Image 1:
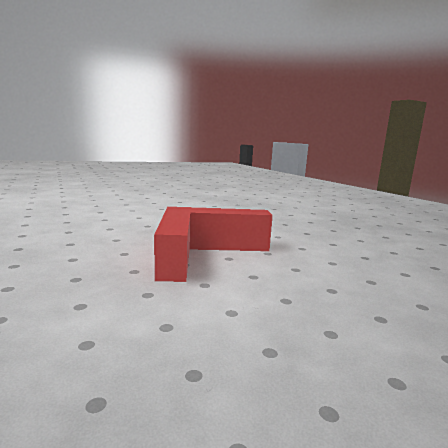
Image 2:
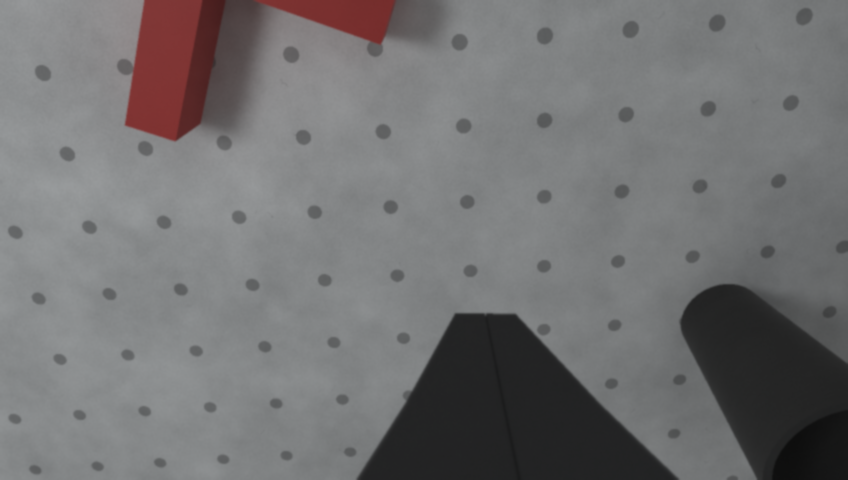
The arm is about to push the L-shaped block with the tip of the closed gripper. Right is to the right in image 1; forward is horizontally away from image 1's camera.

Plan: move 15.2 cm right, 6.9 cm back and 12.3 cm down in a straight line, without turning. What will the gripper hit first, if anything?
The cup
